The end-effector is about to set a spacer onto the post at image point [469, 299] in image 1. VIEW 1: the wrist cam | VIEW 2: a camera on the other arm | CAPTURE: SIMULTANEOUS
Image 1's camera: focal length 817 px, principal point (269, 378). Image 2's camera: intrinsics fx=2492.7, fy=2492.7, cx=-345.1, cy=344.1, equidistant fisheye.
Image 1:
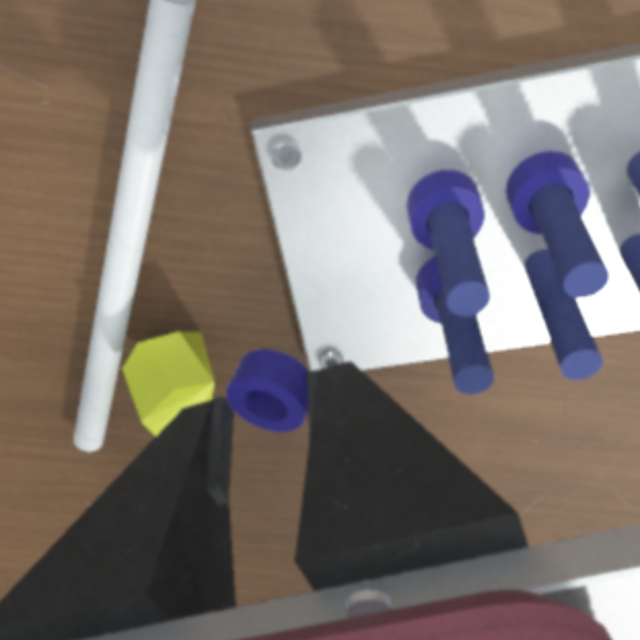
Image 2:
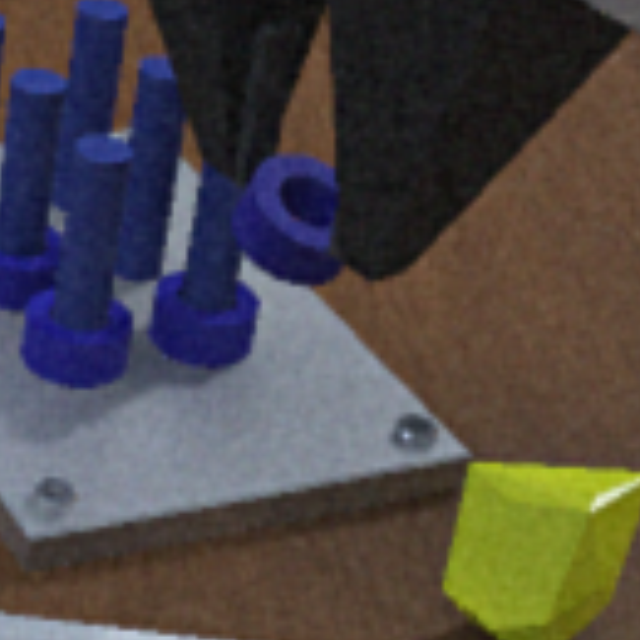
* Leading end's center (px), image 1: (278, 376)
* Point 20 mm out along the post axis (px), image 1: (491, 381)
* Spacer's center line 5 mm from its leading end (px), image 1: (268, 397)
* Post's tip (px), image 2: (104, 148)
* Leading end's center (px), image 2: (288, 240)
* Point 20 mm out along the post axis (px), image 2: (124, 2)
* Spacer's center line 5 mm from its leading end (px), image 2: (305, 211)
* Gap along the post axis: 5.4 mm
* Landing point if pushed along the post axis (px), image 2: (280, 280)
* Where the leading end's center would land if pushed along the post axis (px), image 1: (278, 355)
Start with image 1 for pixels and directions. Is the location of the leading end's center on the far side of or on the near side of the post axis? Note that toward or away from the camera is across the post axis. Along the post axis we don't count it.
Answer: Far side
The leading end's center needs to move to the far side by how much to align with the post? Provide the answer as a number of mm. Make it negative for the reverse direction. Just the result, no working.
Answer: -7.2
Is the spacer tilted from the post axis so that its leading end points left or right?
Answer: Right
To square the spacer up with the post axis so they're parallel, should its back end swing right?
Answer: Yes
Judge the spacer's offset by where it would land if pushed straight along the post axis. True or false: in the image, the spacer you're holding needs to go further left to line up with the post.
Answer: False
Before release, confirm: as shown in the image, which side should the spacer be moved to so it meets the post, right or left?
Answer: Right
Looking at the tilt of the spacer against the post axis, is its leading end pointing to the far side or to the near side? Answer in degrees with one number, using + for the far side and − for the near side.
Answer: -5
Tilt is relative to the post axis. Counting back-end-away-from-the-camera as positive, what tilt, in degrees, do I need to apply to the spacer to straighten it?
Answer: -5 degrees
